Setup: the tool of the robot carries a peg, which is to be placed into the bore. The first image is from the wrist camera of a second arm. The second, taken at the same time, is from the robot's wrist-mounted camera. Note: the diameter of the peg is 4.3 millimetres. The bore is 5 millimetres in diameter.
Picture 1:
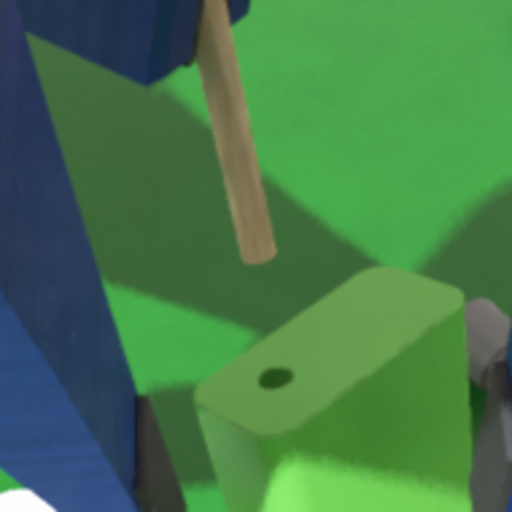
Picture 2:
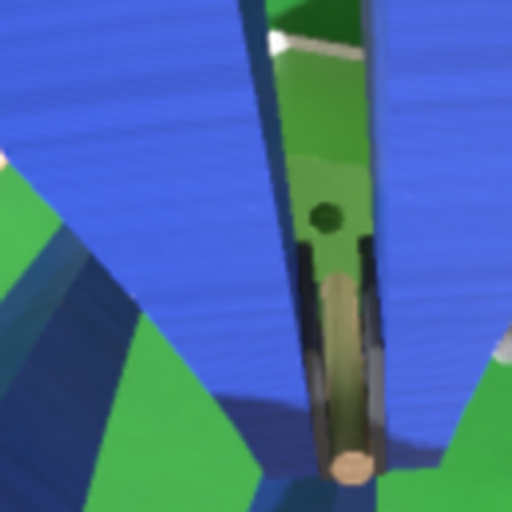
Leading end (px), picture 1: (259, 255)
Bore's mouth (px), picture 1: (275, 377)
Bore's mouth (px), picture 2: (327, 218)
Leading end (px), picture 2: (338, 286)
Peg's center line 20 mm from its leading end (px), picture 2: (345, 370)
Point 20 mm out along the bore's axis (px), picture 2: (332, 287)
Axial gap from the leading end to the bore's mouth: 1.8 cm
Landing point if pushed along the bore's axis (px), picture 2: (333, 225)
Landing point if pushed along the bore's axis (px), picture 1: (284, 375)

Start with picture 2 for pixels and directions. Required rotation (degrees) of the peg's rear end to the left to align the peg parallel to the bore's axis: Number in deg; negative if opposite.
0

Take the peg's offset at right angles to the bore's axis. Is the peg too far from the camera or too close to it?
Too far from the camera, by 1 mm.

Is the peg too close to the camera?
No.
